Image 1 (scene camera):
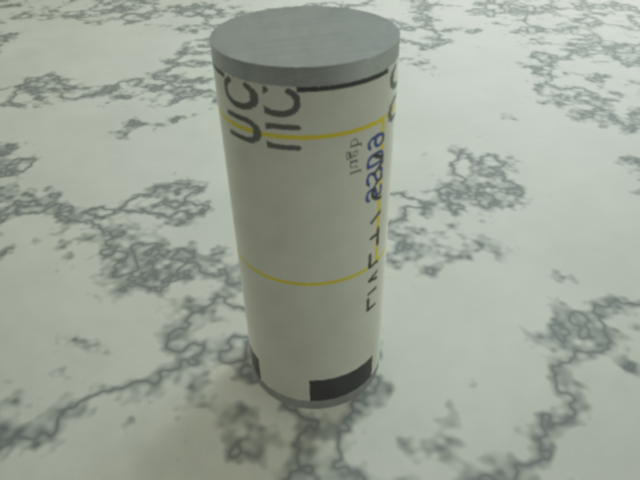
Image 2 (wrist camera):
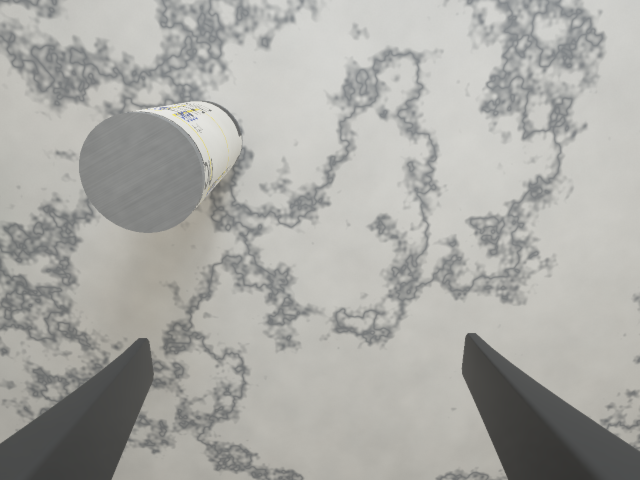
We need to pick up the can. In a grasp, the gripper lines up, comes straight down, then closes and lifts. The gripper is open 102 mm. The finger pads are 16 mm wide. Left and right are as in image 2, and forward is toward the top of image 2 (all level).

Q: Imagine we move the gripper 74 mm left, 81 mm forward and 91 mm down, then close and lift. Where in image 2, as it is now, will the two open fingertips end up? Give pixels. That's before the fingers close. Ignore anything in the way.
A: [29, 91] and [256, 90]

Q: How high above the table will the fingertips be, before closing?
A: 114 mm

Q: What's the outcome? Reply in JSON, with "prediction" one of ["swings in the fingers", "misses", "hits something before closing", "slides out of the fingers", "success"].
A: {"prediction": "slides out of the fingers"}
